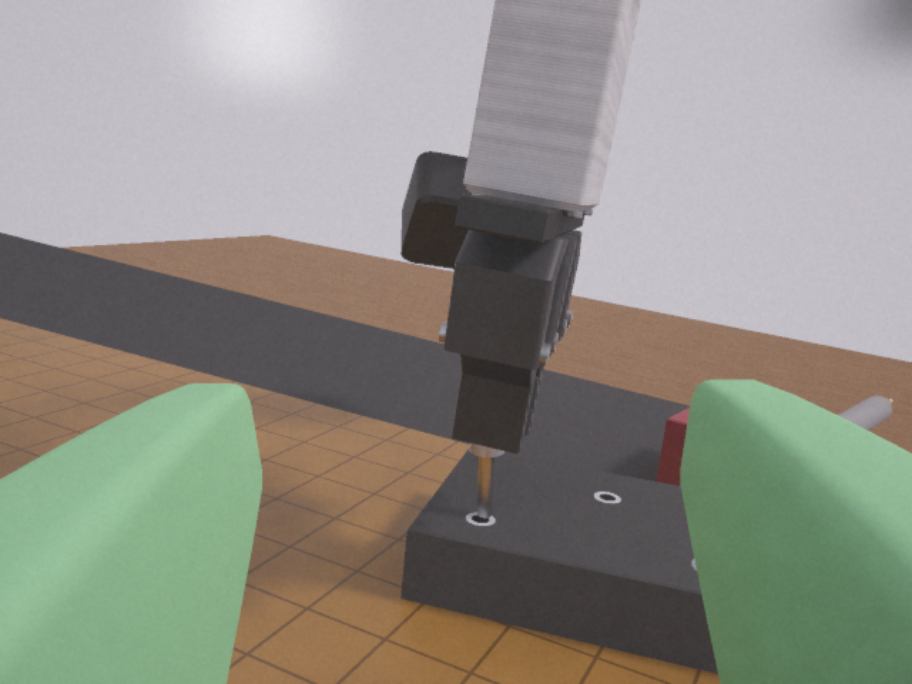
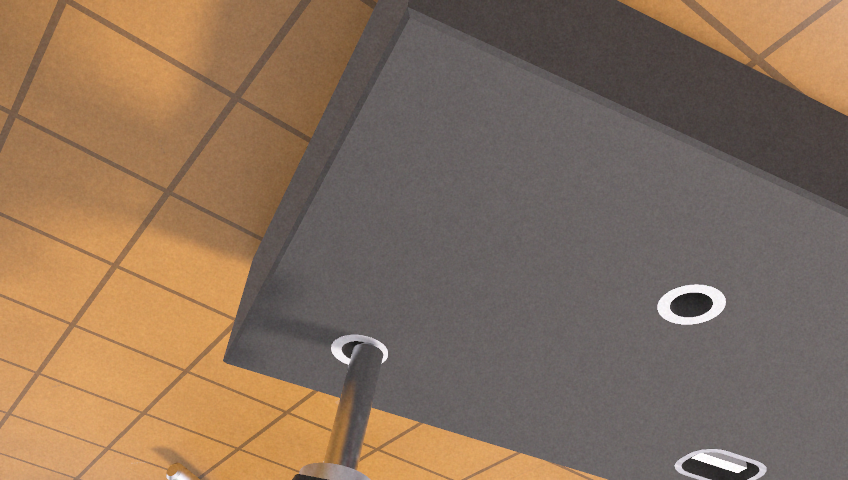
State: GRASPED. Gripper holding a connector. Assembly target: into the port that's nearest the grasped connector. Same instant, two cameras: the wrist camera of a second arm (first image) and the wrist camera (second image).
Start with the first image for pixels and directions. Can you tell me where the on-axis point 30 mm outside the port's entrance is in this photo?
(493, 406)

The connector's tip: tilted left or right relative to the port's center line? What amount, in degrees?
Right, 4 deg

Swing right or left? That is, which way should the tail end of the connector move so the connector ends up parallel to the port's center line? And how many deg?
Right, 4 deg

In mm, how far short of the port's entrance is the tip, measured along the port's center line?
0.3 mm

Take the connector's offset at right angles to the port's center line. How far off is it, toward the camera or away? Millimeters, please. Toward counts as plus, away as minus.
-1.4 mm

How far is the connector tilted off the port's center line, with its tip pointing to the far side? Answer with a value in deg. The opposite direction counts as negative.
+2

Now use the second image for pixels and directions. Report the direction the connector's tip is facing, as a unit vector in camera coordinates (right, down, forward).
[0.16, -0.75, 0.65]

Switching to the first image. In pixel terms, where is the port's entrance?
(480, 519)

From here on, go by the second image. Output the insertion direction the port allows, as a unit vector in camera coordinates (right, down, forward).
[0.08, -0.74, 0.67]

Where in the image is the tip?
(369, 348)

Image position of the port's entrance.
(359, 351)

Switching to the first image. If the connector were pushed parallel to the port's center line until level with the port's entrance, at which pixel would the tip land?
(484, 517)

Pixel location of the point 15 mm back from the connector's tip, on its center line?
(486, 461)

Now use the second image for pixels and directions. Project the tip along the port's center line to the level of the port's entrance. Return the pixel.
(369, 347)

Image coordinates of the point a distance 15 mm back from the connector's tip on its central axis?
(342, 456)

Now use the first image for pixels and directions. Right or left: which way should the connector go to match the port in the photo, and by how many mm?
Left, 1.0 mm

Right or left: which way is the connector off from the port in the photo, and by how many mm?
Right, 1.0 mm

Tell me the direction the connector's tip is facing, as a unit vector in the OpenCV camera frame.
[-0.02, 0.96, 0.27]

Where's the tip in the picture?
(484, 516)

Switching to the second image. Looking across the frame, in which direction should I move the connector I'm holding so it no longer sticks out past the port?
To the left.

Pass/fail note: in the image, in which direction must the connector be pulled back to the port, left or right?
Left

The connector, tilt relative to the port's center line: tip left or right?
Right
